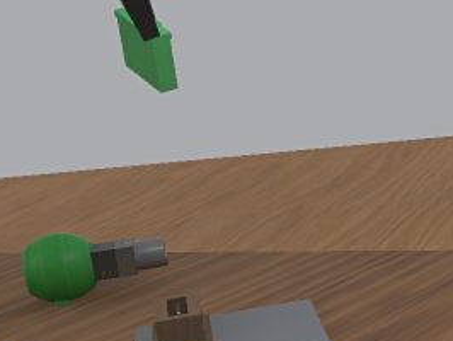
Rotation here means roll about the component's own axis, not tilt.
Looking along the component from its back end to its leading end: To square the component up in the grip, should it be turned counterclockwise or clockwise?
clockwise
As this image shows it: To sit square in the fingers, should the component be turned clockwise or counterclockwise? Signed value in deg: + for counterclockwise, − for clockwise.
-22
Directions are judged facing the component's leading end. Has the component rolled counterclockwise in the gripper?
no
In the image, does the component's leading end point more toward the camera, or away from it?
away
